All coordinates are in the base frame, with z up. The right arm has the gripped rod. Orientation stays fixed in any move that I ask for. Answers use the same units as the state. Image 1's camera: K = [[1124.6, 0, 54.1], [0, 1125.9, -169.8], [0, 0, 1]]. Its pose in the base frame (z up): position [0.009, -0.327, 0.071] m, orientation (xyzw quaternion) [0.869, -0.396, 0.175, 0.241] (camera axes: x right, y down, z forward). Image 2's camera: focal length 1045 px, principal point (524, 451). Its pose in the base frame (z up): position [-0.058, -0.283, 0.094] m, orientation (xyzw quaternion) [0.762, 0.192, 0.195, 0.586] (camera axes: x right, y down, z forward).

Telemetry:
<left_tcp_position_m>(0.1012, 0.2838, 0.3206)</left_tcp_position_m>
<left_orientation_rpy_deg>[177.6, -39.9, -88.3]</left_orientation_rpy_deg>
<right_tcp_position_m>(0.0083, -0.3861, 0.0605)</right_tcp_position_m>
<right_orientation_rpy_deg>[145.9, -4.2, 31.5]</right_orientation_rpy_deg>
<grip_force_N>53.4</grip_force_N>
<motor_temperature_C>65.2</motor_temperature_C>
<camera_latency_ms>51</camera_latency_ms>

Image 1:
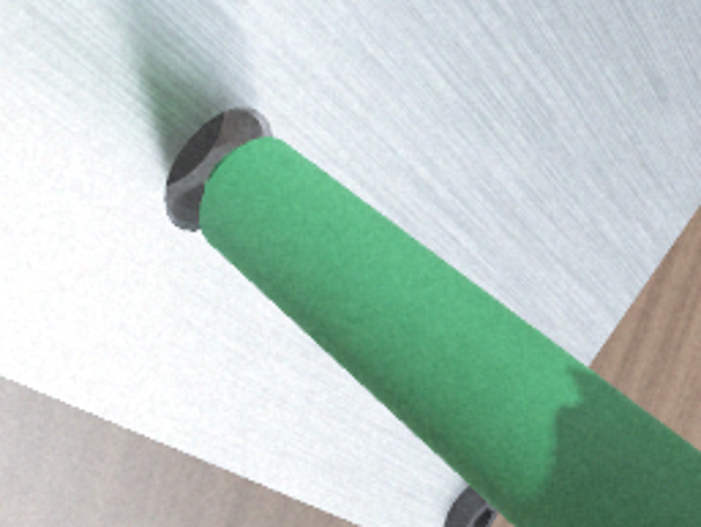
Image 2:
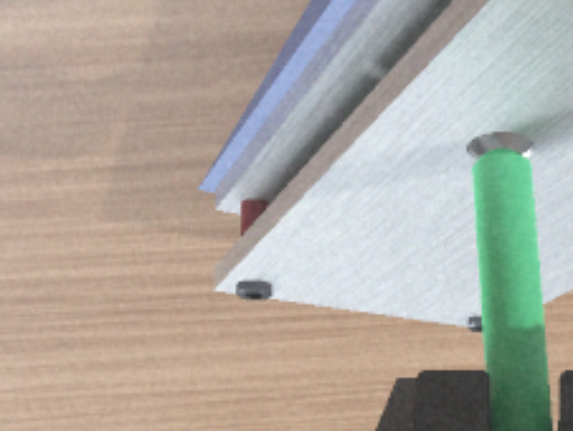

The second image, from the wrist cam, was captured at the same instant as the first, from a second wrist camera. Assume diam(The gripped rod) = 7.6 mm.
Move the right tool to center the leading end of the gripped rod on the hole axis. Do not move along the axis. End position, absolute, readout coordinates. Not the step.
(0.0083, -0.3860, 0.0605)
